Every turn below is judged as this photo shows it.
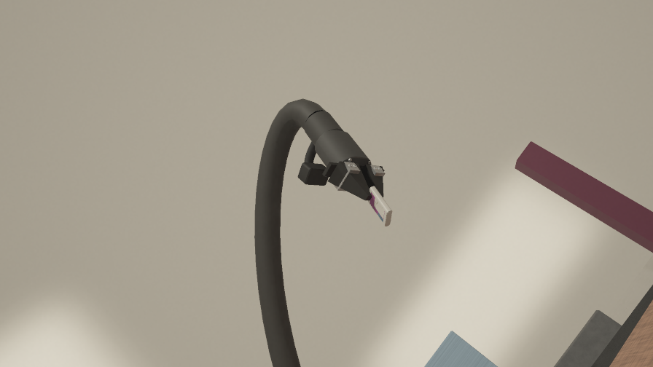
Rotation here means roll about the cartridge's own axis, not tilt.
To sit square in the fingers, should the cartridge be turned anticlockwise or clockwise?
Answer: clockwise

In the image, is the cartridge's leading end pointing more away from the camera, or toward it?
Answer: toward
